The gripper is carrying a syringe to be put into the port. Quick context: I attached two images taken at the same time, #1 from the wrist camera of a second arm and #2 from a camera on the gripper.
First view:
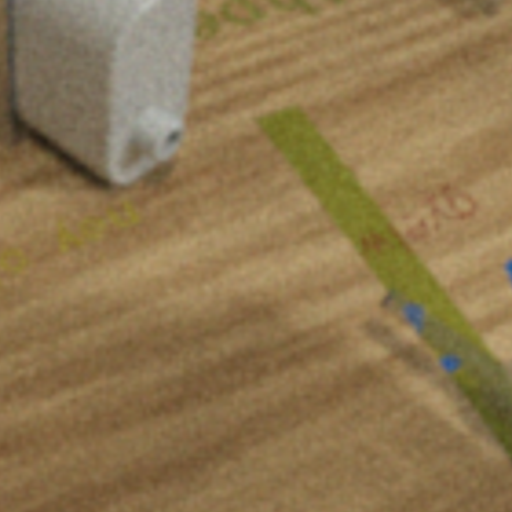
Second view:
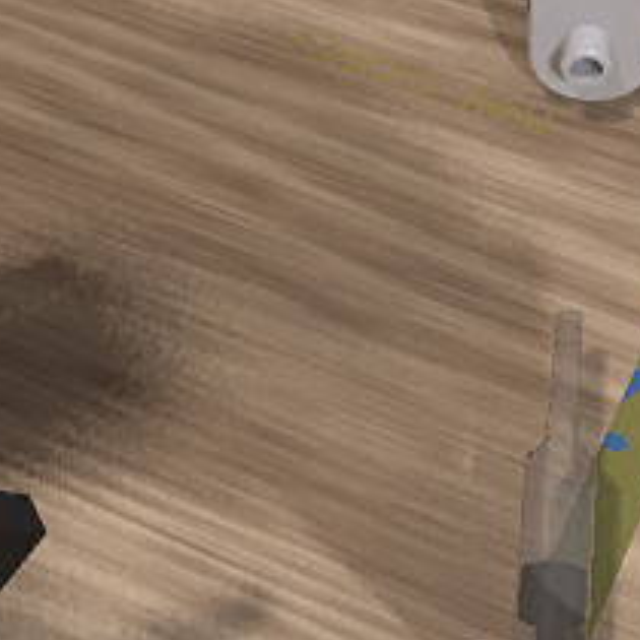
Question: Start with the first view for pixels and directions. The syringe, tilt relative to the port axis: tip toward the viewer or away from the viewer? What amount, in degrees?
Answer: 0.0°
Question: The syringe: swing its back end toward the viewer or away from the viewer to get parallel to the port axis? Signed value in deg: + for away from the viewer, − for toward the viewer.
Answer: 0.0
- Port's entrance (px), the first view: (171, 143)
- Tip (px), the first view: (387, 297)
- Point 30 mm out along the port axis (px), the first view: (310, 242)
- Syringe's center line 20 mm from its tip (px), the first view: (487, 372)
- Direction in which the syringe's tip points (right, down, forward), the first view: [-0.74, -0.59, 0.34]
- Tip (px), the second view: (570, 315)
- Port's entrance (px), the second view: (586, 70)
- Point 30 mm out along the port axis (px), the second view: (576, 225)
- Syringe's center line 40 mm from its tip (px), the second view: (553, 583)
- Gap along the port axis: 45.8 mm
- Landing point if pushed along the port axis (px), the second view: (586, 70)
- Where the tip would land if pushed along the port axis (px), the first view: (171, 143)
